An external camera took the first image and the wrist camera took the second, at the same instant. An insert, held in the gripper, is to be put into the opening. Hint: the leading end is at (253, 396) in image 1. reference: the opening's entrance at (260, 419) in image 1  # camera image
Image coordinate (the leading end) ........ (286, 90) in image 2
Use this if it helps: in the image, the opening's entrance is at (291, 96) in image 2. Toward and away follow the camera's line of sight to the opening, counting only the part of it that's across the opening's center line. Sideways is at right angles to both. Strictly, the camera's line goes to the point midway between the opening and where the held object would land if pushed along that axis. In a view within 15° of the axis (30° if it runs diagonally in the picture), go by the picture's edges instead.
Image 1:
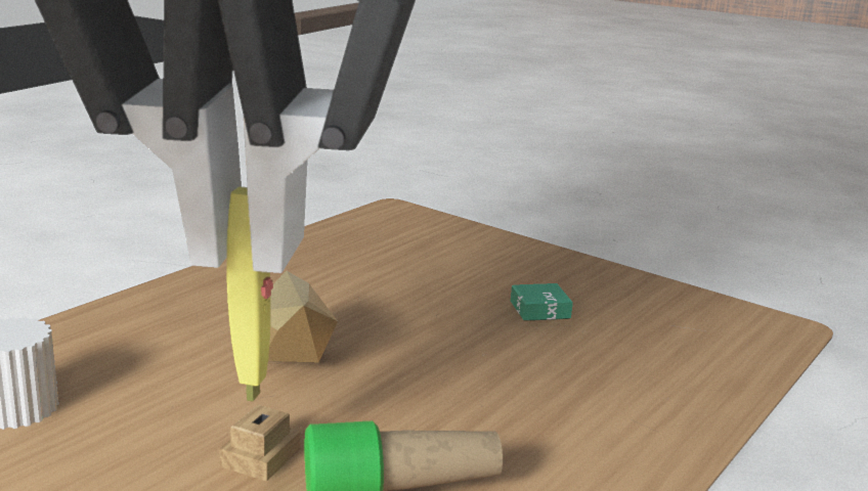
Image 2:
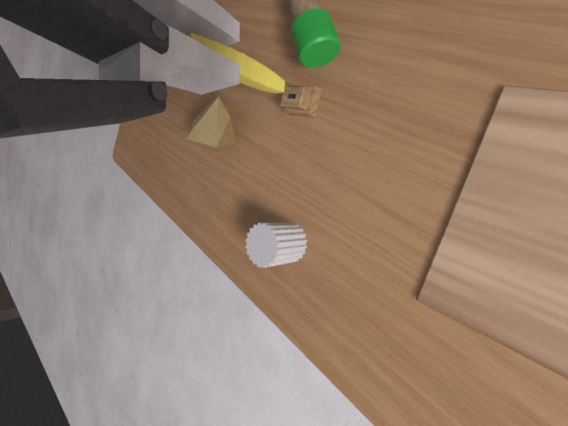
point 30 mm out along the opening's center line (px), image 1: (259, 311)
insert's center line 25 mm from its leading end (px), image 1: (249, 304)
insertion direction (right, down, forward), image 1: [-0.06, 0.93, 0.36]
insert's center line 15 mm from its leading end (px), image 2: (264, 79)
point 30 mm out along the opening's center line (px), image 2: (246, 74)
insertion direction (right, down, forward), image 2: [0.63, 0.03, 0.78]
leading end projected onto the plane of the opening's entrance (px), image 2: (297, 95)
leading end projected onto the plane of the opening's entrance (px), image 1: (253, 426)

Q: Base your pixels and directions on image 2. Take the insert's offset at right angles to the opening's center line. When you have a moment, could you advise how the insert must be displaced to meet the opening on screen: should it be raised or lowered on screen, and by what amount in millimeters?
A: Lowered, 1.3 mm

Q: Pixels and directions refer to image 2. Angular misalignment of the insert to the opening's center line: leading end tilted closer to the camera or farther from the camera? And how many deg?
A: 1 degree farther

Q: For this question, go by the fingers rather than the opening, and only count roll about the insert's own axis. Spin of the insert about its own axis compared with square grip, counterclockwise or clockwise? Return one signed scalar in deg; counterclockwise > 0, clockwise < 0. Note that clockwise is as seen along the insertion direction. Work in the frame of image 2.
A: -6

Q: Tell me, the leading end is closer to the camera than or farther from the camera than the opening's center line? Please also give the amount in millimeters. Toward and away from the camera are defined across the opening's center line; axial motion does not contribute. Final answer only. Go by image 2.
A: 3.2 mm closer

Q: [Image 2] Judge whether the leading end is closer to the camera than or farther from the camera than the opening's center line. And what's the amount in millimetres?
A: 3.2 mm closer

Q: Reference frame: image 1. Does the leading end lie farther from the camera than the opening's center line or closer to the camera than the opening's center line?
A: closer
